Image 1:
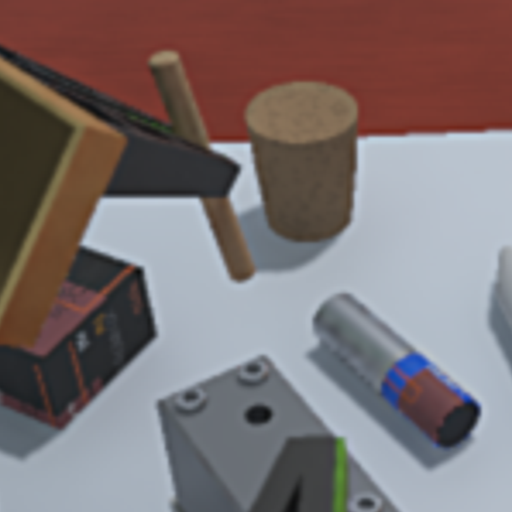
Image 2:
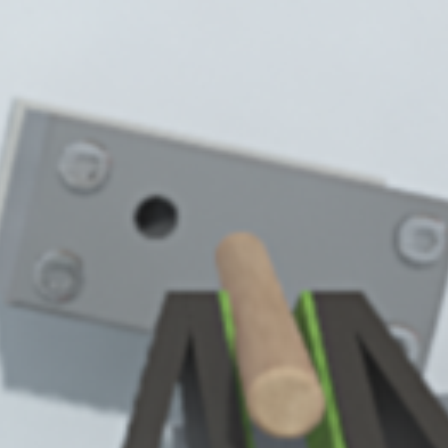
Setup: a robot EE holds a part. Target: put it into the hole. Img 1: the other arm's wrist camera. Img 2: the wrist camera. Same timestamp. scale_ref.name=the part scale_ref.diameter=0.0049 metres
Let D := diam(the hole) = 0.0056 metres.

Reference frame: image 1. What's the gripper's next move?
Swing the part's back end 11 degrees to the right and 6 degrees nearer to the camera, pivoting on its tip. Shift the part 1 mm further from the camera. Then slide it straight in.
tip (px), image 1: (243, 275)
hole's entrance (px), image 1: (258, 414)
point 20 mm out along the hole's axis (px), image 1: (249, 341)
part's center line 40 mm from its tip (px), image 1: (169, 77)
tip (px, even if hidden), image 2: (240, 256)
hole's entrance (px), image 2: (156, 217)
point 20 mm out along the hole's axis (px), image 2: (192, 236)
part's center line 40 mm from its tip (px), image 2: (281, 387)
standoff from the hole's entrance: 37 mm
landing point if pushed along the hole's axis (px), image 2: (163, 217)
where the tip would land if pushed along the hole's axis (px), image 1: (261, 417)

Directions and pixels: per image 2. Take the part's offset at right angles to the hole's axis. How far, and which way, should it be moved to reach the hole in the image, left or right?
1 mm left
